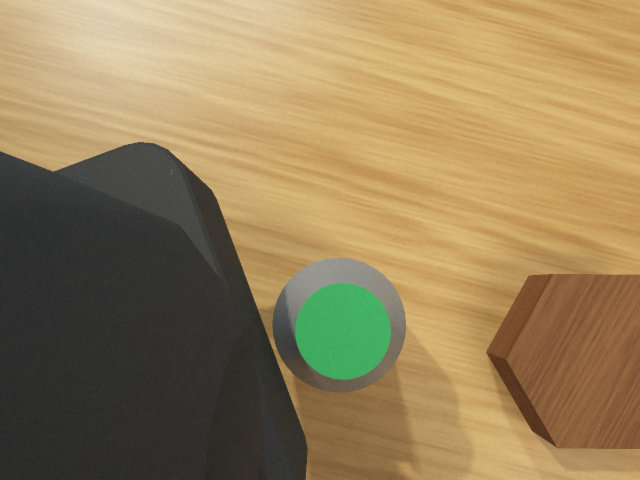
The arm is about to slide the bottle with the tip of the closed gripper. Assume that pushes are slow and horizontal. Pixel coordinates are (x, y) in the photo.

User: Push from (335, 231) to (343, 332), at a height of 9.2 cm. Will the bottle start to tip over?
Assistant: Yes.
